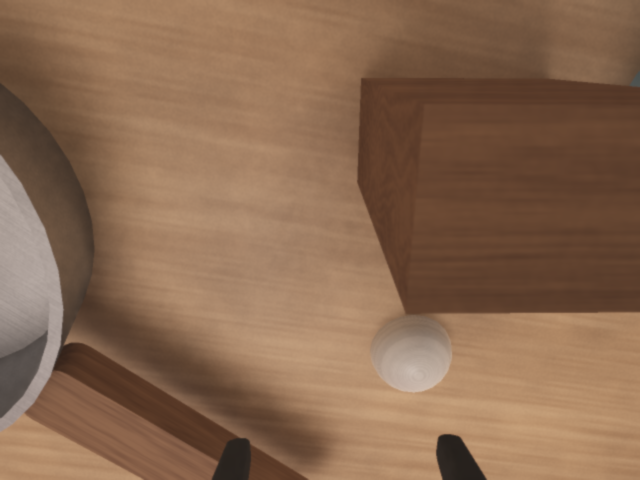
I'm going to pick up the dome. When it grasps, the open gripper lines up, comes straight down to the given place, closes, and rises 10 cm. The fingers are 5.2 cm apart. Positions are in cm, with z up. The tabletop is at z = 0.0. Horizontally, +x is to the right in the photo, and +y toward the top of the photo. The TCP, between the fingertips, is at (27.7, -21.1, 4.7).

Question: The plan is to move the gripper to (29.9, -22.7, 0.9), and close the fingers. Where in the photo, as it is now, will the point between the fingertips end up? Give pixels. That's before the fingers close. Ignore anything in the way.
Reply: (394, 395)

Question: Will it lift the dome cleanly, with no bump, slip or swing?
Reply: No

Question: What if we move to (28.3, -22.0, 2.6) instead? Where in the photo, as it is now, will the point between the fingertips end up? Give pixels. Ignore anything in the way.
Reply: (358, 415)
